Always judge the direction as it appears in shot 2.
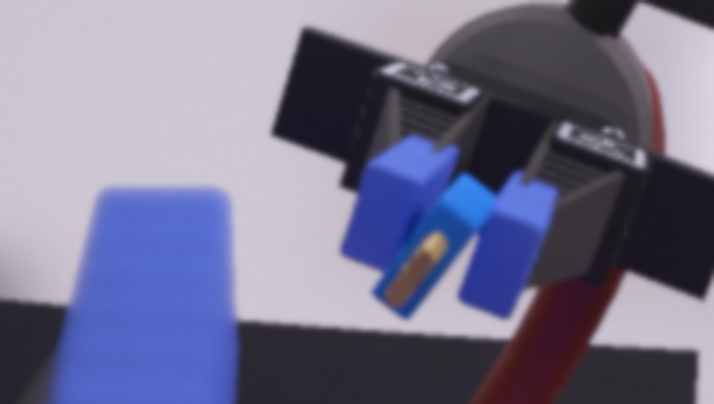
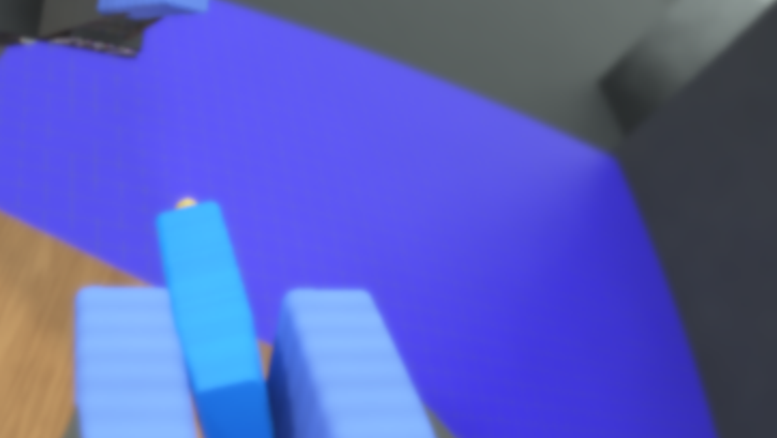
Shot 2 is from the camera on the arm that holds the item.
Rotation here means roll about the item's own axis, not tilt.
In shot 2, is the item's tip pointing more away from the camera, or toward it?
Away

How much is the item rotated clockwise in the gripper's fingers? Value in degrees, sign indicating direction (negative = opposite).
-17
